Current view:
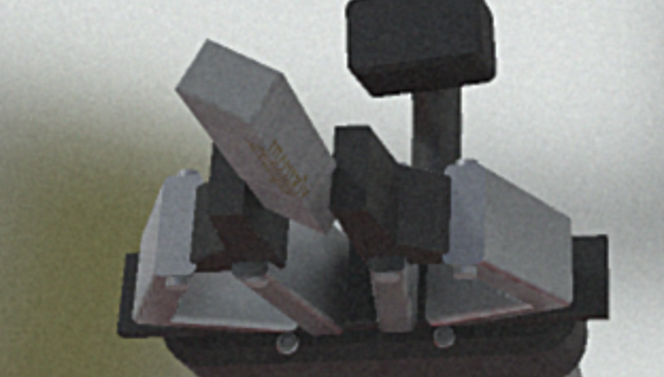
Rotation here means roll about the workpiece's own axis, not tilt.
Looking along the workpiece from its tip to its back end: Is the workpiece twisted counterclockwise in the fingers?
No
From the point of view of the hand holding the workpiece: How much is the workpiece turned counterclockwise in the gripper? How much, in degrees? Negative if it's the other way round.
27.2
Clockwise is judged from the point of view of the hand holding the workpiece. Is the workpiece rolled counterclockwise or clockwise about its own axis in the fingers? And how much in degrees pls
Counterclockwise, 27.2 degrees
